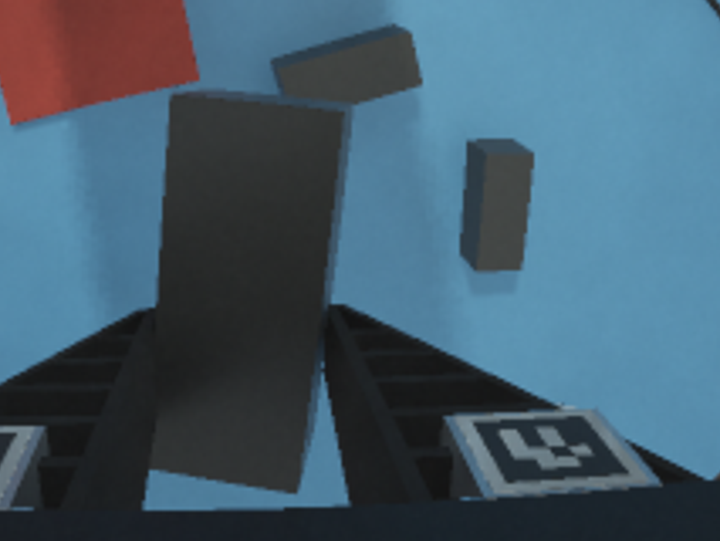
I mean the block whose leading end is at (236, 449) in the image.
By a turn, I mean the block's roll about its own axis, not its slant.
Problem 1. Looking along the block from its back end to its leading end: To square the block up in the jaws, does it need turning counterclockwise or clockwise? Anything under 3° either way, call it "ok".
counterclockwise
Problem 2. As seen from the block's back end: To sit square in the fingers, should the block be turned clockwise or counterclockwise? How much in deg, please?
counterclockwise, 11°
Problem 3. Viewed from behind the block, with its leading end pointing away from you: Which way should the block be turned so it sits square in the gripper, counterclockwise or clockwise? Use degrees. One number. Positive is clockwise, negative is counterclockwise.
-11
